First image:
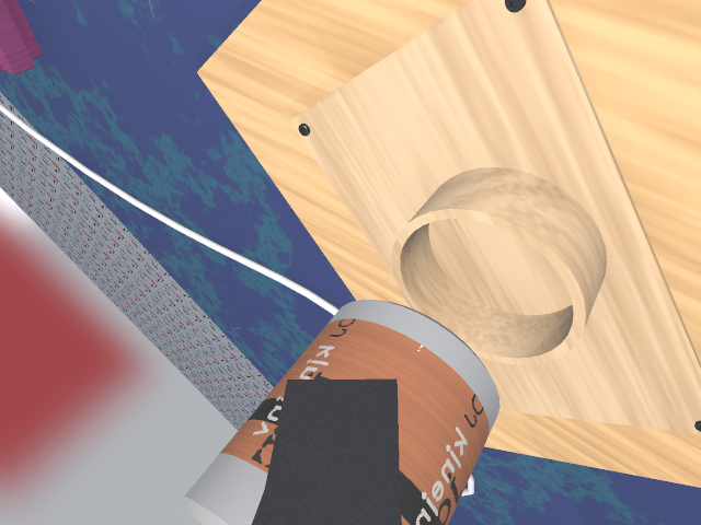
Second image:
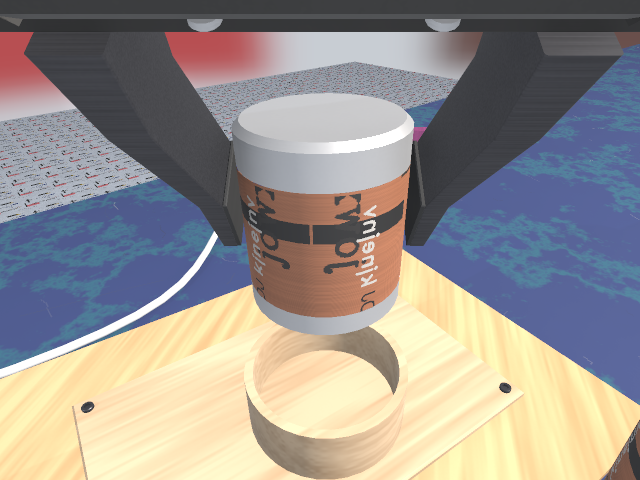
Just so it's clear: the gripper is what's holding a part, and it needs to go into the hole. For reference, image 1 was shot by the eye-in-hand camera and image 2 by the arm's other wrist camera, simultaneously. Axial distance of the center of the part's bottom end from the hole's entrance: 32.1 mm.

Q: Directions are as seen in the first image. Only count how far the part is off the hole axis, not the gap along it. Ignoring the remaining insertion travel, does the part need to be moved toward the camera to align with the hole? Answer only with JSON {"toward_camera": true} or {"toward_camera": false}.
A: {"toward_camera": true}
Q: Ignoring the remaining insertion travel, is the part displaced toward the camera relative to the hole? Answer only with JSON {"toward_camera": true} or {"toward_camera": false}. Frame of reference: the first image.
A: {"toward_camera": false}
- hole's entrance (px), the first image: (478, 293)
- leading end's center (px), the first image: (413, 363)
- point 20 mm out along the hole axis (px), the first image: (449, 339)
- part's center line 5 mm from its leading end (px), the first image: (404, 377)
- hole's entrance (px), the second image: (326, 364)
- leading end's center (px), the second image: (325, 288)
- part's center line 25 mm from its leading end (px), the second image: (324, 225)
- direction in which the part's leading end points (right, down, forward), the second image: [0.02, 0.84, 0.54]
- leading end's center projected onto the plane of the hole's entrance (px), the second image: (326, 354)
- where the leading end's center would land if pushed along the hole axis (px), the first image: (463, 287)
